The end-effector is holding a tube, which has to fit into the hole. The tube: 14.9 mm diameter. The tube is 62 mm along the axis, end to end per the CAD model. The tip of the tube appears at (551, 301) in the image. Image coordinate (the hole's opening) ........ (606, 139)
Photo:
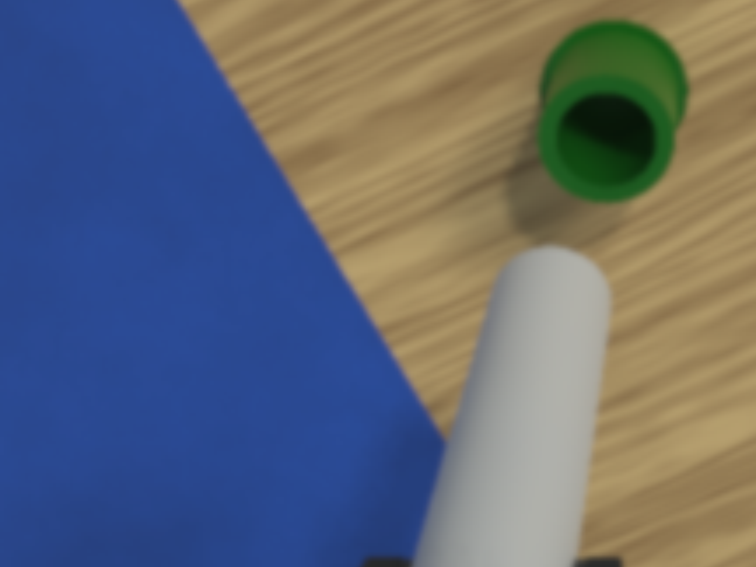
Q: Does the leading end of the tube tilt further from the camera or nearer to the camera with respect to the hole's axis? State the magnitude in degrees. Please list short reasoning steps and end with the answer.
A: If it were straight, the tube would be seen about 27° from end-on
It's seen about 30° from end-on
Its rear end leans 30 - 27 = 3° further from the camera, so its leading end points nearer to the camera
Final answer: 3° nearer
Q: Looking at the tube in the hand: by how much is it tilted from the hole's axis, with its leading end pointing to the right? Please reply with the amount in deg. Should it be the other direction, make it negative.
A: 0
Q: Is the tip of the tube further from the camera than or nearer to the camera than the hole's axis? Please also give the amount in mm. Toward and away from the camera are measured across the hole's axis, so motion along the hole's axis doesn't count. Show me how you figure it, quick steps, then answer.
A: Leading end at (551, 301), hole at (606, 139)
Gap along the axis ≈ 63.8 mm
Pushed straight in, it lands at (587, 122)
Its miss has a component of 14.1 px nearer to the camera
Scale that way ≈ 5.72 px/mm
Offset = 14.1 / 5.72 = 2.5 mm
Final answer: 2.5 mm nearer
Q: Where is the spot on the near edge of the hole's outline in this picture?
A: (615, 92)
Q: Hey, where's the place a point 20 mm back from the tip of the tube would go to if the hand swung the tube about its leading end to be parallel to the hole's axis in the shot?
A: (534, 383)
